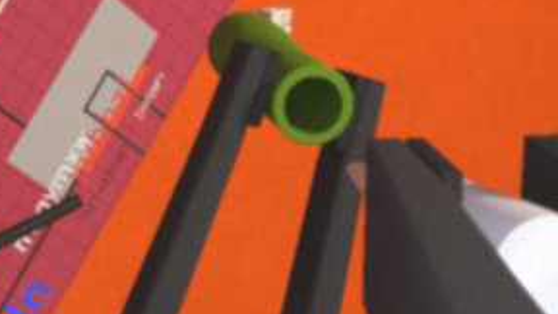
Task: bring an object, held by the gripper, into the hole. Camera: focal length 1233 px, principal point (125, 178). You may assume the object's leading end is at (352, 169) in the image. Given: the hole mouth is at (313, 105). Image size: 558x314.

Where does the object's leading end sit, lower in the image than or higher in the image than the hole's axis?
lower
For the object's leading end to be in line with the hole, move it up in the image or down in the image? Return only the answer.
up
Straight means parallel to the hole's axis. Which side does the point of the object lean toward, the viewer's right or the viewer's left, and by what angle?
The viewer's right, 5°
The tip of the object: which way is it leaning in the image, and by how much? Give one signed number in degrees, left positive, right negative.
-5°
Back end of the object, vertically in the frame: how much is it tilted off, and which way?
9°, up
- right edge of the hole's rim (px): (342, 105)
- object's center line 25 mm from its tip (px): (378, 183)
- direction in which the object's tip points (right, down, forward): [0.02, -0.09, 1.00]
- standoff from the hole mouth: 29.1 mm
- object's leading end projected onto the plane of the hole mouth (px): (316, 135)
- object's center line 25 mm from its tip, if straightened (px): (391, 205)
